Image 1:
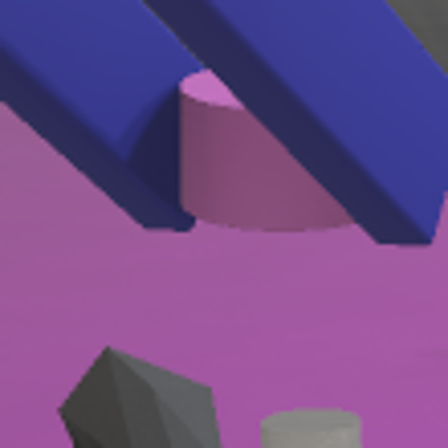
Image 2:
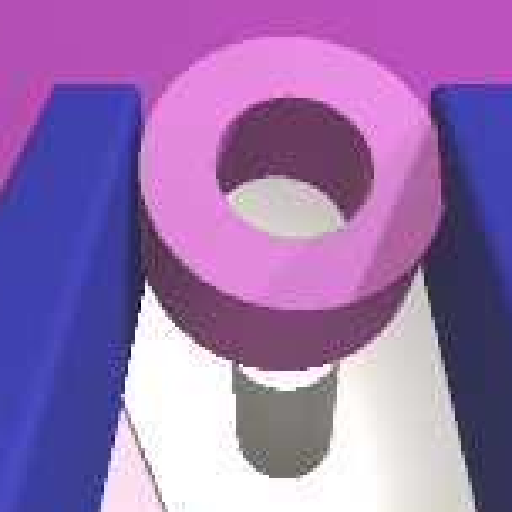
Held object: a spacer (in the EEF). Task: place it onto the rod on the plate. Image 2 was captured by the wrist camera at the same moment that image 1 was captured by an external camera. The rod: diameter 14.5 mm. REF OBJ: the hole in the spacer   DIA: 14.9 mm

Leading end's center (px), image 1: (283, 203)
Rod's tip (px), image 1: (310, 420)
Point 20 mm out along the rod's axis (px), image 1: (305, 284)
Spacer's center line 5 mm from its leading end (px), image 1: (284, 168)
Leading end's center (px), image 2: (278, 240)
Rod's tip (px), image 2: (285, 335)
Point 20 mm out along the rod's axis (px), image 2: (286, 262)
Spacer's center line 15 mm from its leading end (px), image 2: (292, 173)
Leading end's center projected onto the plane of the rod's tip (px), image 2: (278, 362)
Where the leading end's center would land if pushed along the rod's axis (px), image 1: (292, 426)

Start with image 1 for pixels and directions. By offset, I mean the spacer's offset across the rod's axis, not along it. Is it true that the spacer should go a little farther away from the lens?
Yes

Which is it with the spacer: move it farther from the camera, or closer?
Move it farther from the camera, 2.8 mm.

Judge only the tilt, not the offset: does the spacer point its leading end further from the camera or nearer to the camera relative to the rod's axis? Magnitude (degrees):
Further, 5.8°

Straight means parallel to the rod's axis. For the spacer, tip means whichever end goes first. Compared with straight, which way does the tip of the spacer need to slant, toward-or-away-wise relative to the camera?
Toward the camera

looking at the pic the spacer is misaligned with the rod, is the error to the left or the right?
to the left

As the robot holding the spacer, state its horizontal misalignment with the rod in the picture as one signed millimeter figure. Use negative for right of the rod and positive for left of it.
+2.6 mm

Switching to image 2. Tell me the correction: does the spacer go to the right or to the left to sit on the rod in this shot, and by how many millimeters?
To the right, 0.8 millimeters

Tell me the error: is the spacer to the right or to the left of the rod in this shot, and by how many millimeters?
To the left, 0.8 millimeters
